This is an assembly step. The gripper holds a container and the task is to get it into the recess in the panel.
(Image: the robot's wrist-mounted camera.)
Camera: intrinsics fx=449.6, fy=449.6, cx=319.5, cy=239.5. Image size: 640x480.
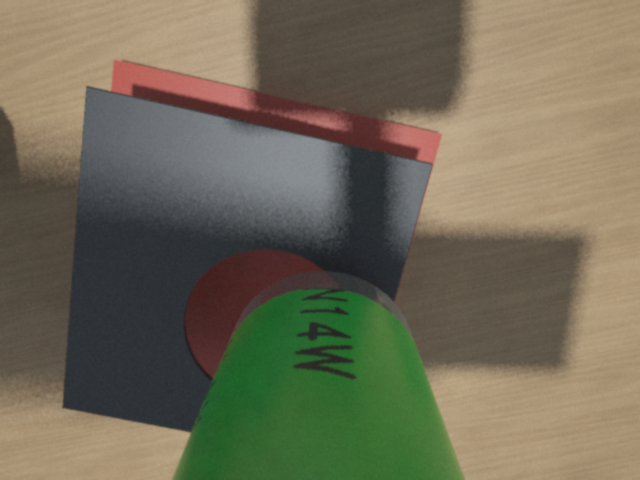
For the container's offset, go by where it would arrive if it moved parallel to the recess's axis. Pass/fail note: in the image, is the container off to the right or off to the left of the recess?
Off to the right
